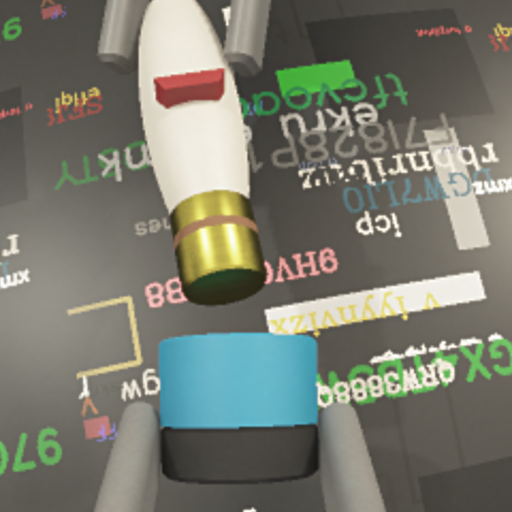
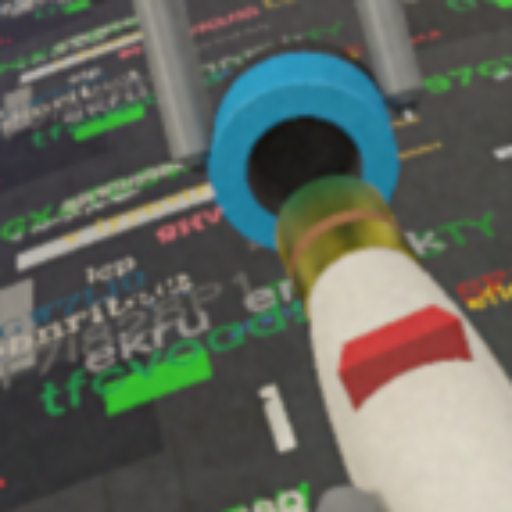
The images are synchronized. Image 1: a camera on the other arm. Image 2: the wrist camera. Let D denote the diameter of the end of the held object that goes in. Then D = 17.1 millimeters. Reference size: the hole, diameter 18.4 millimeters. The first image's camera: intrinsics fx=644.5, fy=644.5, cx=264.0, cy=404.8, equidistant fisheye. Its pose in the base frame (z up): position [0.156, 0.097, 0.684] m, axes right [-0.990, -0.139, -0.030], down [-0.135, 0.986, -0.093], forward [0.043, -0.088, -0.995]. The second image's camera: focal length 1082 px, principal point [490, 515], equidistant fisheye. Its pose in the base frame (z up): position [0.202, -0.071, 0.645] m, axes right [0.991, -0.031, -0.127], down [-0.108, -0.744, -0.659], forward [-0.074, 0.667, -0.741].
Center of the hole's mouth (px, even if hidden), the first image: [237, 340]
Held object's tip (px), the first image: [225, 287]
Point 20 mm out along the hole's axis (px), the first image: [235, 236]
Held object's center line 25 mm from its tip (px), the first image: [205, 184]
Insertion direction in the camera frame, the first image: [0.02, 1.00, 0.01]
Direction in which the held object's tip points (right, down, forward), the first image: [0.20, 0.95, -0.24]
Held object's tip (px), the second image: [329, 222]
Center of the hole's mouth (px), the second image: [304, 170]
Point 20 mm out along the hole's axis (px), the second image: [307, 224]
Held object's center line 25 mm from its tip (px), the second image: [382, 330]
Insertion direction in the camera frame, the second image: [-0.17, -0.65, 0.74]
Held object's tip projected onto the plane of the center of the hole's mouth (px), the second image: [326, 192]
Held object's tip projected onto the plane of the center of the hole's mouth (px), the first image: [226, 343]

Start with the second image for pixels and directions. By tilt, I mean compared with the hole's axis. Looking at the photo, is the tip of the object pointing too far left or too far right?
It's pointing too far left.

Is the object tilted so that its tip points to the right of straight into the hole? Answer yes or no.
no

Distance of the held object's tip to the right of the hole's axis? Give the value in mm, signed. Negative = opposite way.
+3

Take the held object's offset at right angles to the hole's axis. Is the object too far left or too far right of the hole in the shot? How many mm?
Right, 3 mm

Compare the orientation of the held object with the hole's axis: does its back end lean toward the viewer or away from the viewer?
Away

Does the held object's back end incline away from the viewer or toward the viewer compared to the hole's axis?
Away

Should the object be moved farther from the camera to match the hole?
No
